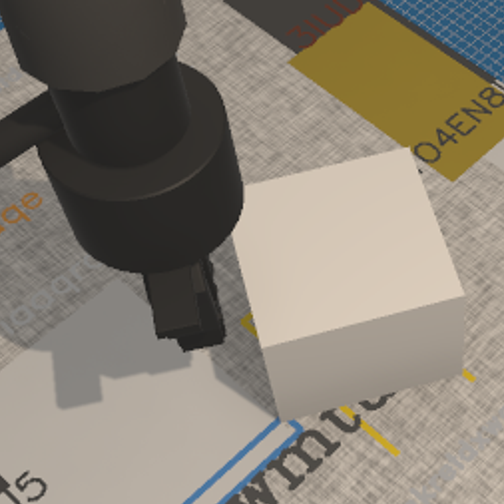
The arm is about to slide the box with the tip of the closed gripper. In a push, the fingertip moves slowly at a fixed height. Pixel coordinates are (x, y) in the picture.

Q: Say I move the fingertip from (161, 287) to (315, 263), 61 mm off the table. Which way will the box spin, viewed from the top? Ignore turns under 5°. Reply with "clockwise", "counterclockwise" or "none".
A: none
